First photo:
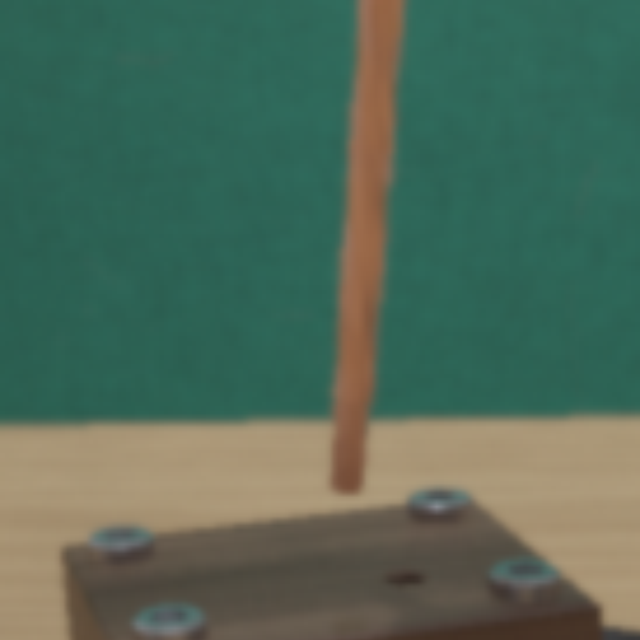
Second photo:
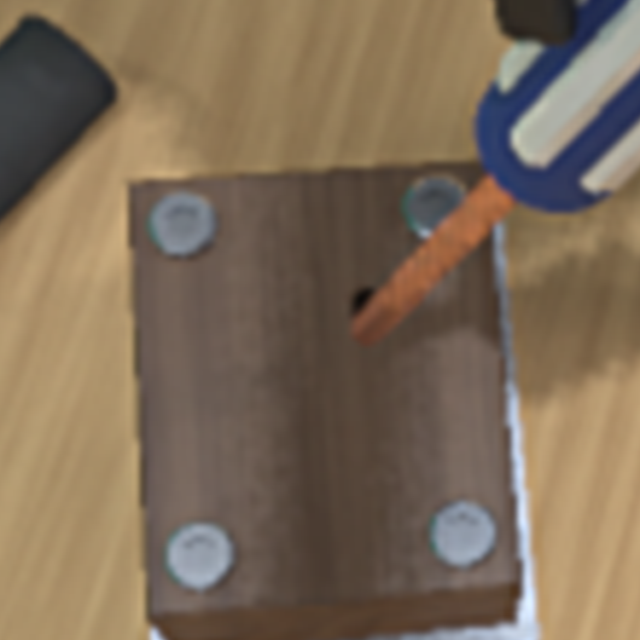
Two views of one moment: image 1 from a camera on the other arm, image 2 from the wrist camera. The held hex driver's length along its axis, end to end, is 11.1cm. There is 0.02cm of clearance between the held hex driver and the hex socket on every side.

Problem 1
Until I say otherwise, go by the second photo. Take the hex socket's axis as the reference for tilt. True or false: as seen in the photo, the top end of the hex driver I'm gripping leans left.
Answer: False
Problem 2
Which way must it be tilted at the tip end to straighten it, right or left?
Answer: right
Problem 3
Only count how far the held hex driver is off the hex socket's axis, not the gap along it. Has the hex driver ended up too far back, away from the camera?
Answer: No
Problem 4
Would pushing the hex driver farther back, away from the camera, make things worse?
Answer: No
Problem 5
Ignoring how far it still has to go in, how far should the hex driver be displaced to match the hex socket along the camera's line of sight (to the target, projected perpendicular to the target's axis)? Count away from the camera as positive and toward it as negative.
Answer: +5.3 mm
